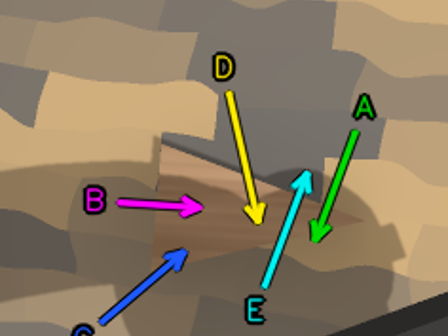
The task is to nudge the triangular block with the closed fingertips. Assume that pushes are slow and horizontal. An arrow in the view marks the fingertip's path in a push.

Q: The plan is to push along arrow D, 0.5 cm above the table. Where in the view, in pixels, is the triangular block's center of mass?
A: [230, 211]

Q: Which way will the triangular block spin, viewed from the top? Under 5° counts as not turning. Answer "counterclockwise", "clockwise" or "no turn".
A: clockwise
